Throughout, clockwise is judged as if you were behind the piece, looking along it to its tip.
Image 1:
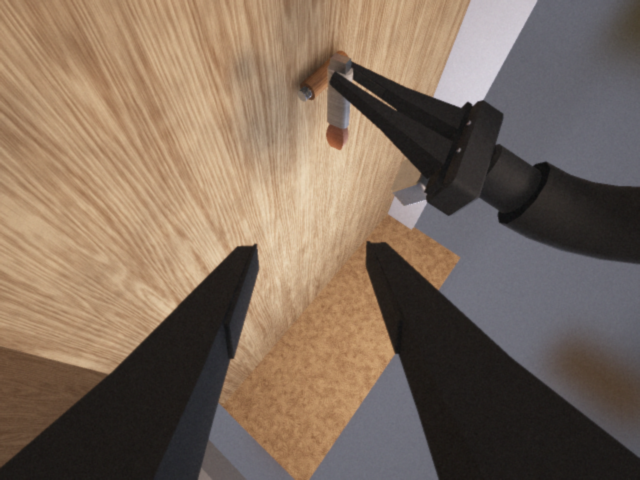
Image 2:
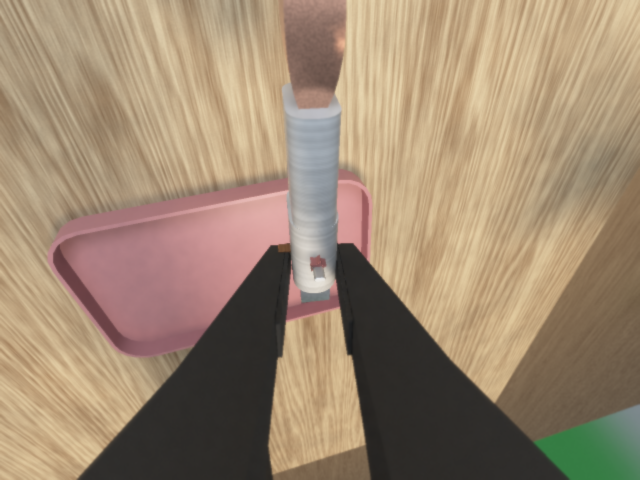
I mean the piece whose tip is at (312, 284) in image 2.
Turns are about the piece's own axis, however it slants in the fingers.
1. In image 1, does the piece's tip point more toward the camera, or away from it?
Toward

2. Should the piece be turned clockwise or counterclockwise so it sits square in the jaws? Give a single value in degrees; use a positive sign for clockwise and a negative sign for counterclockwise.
+6

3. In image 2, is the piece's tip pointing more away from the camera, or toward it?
Away
